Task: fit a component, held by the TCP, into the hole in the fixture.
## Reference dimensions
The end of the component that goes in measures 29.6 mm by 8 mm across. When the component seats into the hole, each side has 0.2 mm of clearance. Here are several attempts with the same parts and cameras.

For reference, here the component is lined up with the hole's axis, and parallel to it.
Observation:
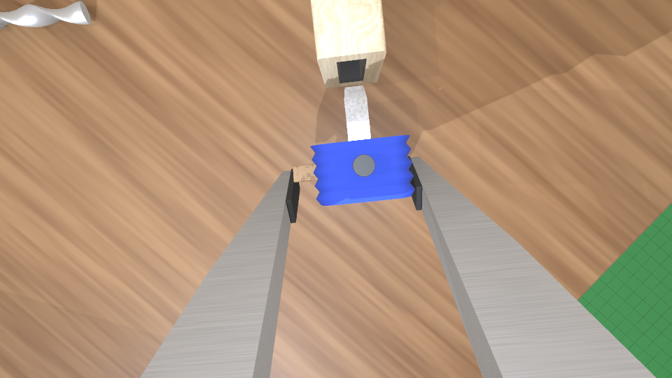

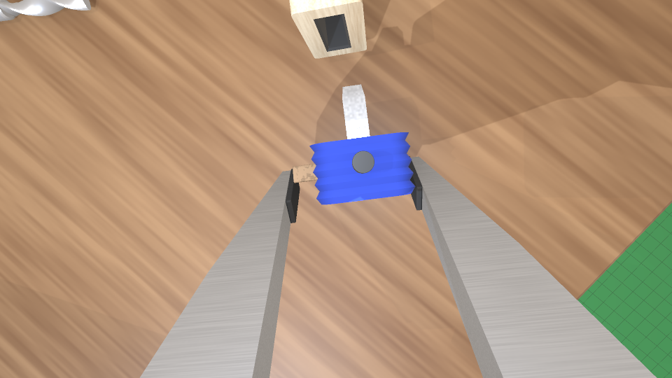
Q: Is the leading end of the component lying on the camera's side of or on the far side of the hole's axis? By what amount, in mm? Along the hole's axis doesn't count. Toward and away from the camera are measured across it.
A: Far side, 5.6 mm
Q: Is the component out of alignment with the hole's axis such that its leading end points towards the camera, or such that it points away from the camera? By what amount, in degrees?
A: 0.0 degrees
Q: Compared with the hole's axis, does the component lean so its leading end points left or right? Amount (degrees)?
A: 0.0 degrees
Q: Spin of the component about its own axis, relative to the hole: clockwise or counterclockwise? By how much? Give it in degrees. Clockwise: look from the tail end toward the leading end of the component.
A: Clockwise, 4.3 degrees

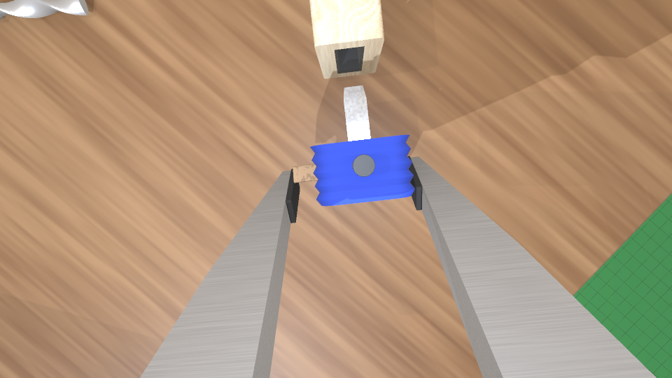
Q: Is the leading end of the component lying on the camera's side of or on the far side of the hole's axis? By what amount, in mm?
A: Far side, 0.2 mm
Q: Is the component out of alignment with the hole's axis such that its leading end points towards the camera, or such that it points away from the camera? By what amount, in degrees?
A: 0.0 degrees
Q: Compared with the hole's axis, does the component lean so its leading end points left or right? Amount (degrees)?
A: Left, 0.4 degrees
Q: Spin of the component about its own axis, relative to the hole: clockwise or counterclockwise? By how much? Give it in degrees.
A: 0.0 degrees

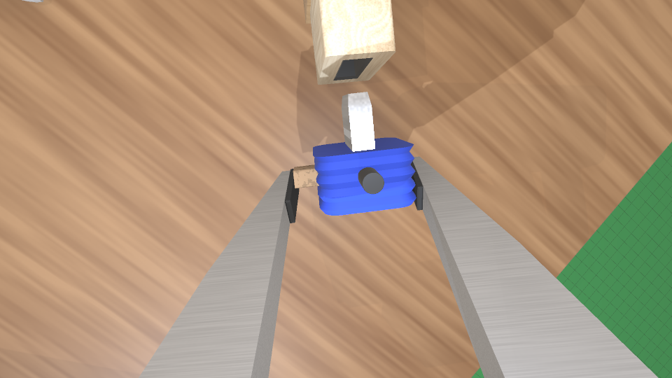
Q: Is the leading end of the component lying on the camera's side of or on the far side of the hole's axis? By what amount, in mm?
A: Camera's side, 2.0 mm
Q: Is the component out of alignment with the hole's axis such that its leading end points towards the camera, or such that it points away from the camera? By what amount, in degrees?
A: Towards, 7.4 degrees
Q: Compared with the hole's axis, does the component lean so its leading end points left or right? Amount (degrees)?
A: Right, 0.4 degrees
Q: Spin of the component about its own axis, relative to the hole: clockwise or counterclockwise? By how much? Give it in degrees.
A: Counterclockwise, 3.3 degrees

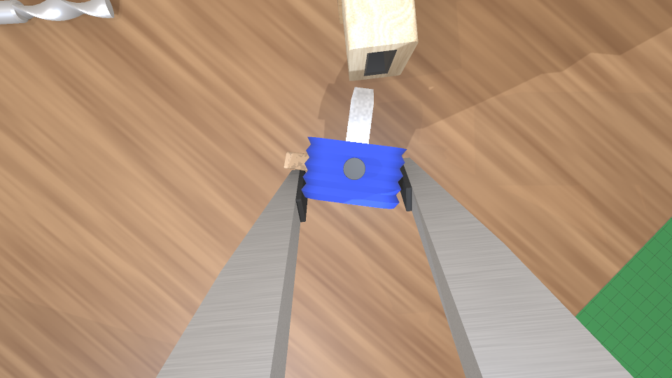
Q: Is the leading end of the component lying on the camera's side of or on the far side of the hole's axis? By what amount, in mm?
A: Camera's side, 2.6 mm
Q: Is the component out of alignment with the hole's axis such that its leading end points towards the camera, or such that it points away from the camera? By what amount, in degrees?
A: 0.0 degrees
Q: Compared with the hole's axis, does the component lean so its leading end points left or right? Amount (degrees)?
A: Right, 13.4 degrees
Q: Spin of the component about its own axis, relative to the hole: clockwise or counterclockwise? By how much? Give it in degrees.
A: 0.0 degrees

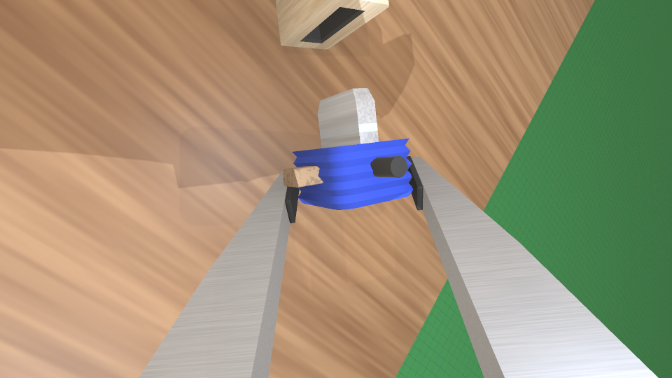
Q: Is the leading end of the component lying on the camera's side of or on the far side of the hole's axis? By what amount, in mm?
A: Far side, 0.9 mm
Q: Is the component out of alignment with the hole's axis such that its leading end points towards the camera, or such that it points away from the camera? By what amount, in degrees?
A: Towards, 3.3 degrees
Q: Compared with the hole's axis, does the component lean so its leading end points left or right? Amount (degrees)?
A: Left, 0.3 degrees
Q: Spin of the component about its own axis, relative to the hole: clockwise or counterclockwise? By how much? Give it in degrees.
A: Counterclockwise, 1.1 degrees

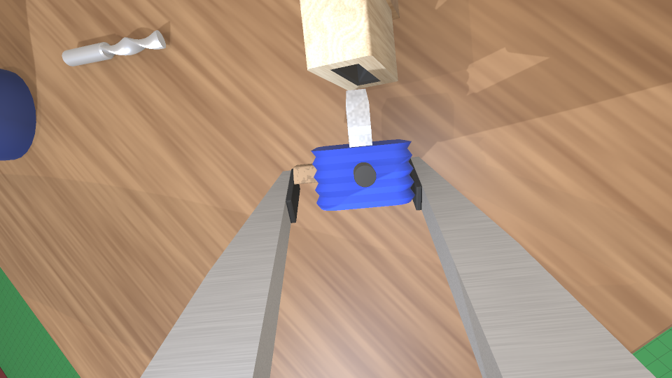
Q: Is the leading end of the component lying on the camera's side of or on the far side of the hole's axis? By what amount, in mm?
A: Camera's side, 1.4 mm
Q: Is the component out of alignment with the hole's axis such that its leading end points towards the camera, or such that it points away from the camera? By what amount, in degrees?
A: Towards, 5.4 degrees
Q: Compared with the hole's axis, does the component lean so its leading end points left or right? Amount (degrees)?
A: Right, 1.0 degrees
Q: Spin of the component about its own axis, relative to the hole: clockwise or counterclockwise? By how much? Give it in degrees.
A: Clockwise, 18.6 degrees

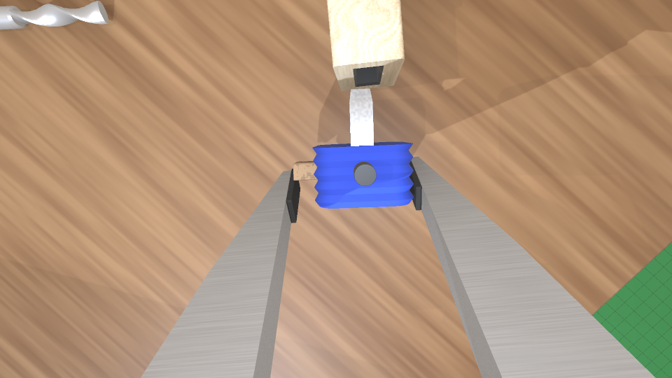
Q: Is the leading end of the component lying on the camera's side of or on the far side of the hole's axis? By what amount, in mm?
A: Far side, 0.1 mm
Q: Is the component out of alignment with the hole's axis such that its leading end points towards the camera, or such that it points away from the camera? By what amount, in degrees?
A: Towards, 3.5 degrees
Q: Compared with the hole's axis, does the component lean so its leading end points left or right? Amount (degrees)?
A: Right, 3.0 degrees
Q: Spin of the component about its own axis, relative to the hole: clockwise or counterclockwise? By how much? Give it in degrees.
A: Clockwise, 2.4 degrees
